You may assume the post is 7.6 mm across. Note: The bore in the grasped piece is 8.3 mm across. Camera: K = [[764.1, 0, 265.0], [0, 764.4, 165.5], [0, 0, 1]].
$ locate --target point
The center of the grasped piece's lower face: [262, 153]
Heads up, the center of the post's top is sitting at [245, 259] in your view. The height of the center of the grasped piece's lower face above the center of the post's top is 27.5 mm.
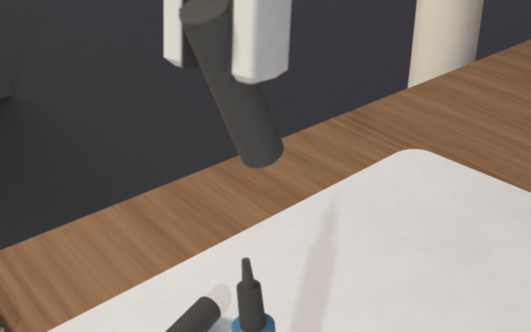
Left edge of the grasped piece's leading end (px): [241, 158]
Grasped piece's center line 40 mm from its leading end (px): [213, 31]
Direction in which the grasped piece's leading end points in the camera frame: [0.28, 0.69, 0.67]
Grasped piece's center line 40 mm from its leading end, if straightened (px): [249, 5]
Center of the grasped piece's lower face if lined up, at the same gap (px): [235, 171]
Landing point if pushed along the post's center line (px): [270, 239]
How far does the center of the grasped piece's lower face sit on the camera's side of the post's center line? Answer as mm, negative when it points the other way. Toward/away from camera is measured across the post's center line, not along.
-9
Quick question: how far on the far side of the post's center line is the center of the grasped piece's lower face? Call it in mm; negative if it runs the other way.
9
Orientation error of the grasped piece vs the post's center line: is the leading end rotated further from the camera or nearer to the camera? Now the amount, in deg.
Further, 14°
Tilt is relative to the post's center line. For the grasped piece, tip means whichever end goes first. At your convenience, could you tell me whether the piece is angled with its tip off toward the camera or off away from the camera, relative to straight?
Away
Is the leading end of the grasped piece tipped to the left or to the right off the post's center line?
Right
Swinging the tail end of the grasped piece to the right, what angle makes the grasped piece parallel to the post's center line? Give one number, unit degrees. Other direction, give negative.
13
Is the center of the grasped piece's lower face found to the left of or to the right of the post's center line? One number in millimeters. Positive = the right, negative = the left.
7
